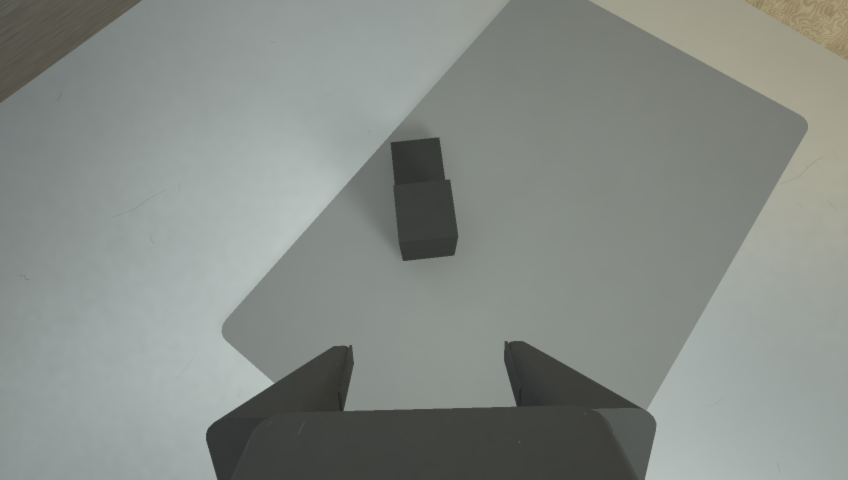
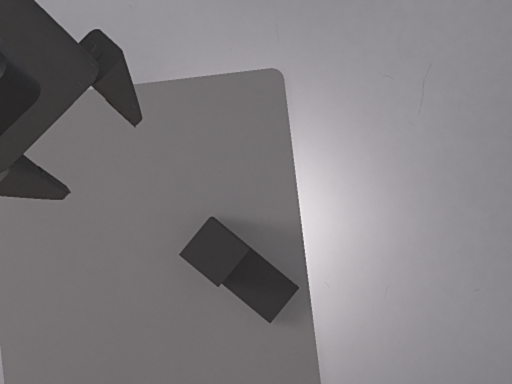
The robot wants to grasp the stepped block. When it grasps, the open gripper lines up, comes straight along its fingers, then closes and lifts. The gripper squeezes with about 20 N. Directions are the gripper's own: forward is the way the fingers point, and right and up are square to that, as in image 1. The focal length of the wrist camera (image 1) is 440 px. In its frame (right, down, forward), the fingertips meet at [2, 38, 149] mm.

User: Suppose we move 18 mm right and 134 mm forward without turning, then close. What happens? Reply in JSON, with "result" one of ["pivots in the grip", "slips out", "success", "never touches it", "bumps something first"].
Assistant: {"result": "bumps something first"}

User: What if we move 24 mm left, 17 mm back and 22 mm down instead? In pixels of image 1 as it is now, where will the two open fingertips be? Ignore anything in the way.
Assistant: [276, 447] and [435, 443]

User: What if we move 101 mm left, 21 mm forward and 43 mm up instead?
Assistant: [58, 220] and [206, 216]
